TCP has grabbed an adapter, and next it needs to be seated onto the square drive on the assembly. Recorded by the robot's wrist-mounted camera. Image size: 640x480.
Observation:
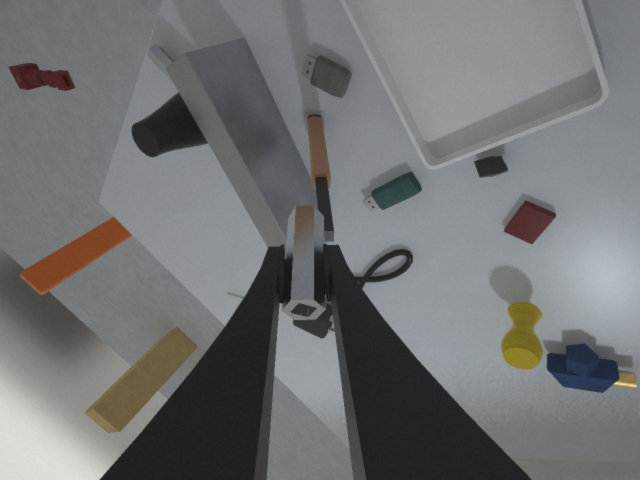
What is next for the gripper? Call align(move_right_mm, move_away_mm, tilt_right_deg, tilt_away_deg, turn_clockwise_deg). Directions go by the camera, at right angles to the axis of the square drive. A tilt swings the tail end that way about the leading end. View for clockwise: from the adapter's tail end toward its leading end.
align(8.4, 20.0, 3, -9, -27)
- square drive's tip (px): [327, 236]
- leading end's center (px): [306, 216]
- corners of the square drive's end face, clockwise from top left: [320, 231], [334, 230], [333, 241], [320, 241]
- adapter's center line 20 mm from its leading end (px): [305, 255]
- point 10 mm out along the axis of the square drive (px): [328, 250]
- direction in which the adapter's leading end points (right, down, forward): [-0.02, -0.75, 0.67]
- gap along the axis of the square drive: 11.0 mm
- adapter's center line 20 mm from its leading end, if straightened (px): [307, 248]
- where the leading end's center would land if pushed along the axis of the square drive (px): [305, 201]
